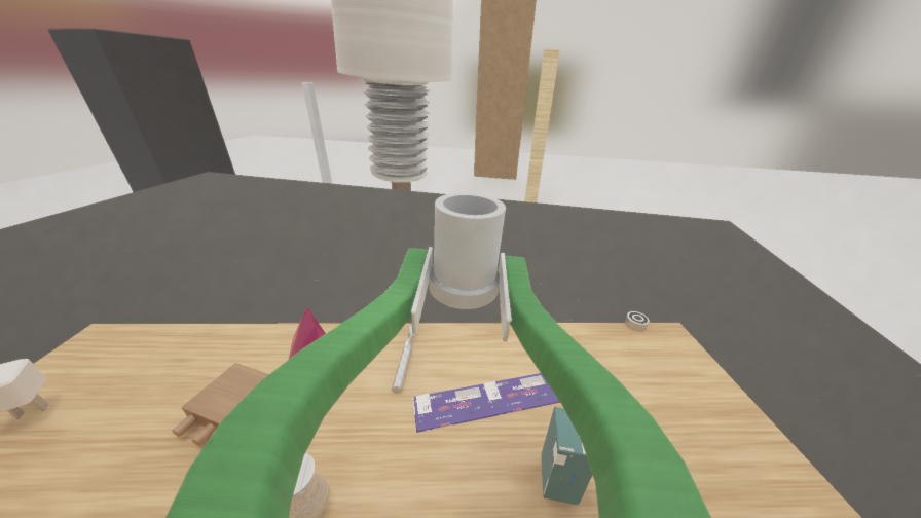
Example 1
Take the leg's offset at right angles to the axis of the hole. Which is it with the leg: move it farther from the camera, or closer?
Move it farther from the camera, 2.7 mm.
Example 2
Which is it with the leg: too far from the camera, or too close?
Too close to the camera, 2.7 mm.
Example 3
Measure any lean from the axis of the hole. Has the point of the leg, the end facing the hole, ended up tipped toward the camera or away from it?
Away from it
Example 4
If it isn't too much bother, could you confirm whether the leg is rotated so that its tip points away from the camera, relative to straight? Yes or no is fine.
Yes
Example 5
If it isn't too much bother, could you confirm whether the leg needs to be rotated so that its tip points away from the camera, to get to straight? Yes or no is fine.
No
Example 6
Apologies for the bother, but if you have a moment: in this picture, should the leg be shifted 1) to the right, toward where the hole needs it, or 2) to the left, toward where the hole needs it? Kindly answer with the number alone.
1
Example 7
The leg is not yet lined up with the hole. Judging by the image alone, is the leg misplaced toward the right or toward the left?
Toward the left
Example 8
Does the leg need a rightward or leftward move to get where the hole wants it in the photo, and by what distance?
Rightward, 20.6 mm
